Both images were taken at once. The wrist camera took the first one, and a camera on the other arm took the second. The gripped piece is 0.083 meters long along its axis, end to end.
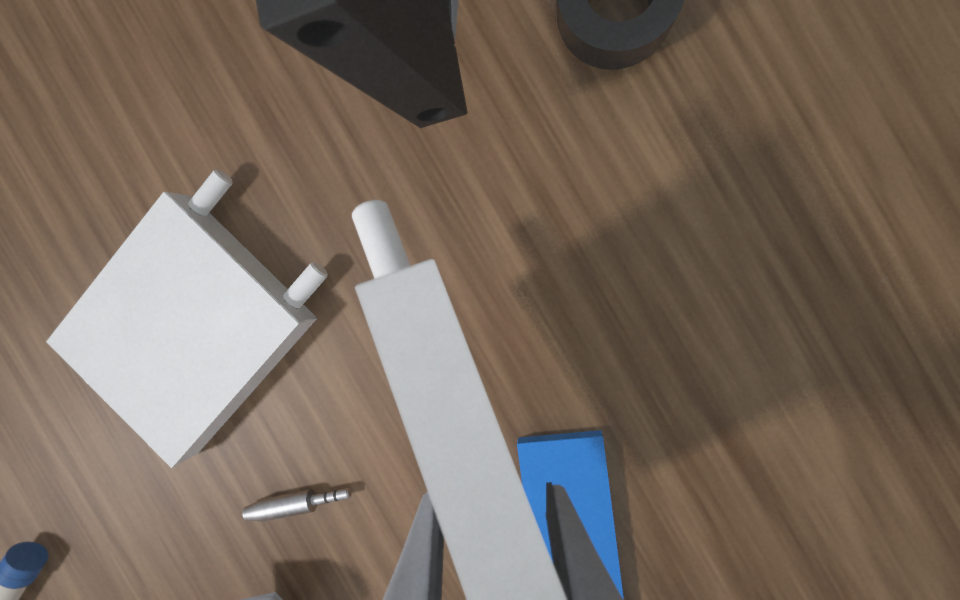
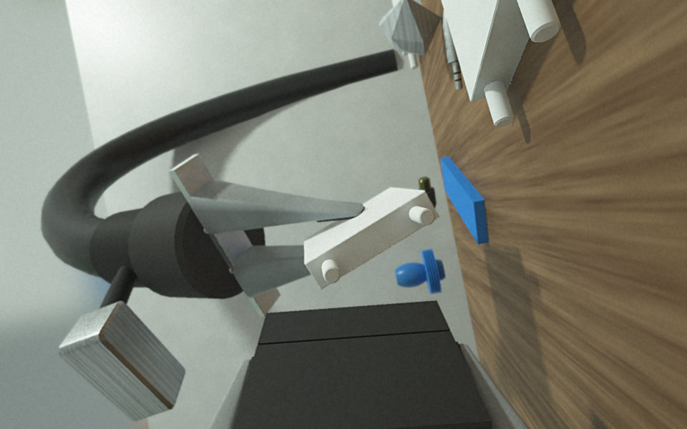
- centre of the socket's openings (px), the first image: (389, 82)
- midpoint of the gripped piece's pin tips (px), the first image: (379, 245)
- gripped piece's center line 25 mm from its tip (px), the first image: (419, 352)
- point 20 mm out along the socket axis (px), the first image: (408, 186)
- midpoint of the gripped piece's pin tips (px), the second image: (379, 246)
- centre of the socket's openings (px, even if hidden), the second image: (352, 322)
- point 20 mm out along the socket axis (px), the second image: (350, 291)
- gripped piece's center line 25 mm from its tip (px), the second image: (369, 236)
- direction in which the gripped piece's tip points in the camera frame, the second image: [0.10, 0.09, -0.99]
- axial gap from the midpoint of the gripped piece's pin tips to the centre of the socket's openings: 27.7 mm
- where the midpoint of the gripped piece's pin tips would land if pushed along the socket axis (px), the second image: (389, 280)
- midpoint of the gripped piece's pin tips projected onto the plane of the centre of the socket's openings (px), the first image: (357, 121)

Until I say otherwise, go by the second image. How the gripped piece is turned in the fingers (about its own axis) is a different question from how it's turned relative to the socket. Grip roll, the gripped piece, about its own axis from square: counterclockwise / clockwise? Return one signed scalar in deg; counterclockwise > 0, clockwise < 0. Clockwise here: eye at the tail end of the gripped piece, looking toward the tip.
-6

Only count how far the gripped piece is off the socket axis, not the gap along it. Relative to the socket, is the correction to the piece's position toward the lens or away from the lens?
Away from the lens

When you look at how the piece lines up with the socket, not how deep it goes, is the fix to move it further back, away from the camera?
Yes

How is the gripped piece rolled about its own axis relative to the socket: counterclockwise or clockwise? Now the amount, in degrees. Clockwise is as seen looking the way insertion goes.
clockwise, 26 degrees

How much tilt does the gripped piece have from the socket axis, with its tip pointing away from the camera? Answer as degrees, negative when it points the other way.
-13

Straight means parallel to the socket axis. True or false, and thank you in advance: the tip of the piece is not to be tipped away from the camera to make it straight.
False

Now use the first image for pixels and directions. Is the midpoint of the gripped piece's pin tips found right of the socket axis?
no

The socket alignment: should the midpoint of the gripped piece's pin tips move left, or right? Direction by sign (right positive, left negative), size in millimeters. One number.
7.8
